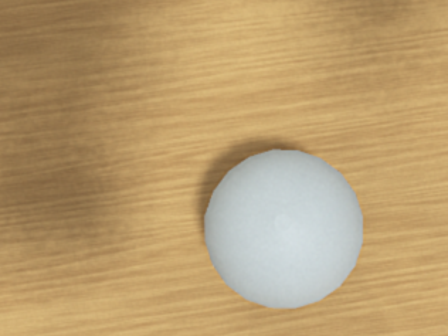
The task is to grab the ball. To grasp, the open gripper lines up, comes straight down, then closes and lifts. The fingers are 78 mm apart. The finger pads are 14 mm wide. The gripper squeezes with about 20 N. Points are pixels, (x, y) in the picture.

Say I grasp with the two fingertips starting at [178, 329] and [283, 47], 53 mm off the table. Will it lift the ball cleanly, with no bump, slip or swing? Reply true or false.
false
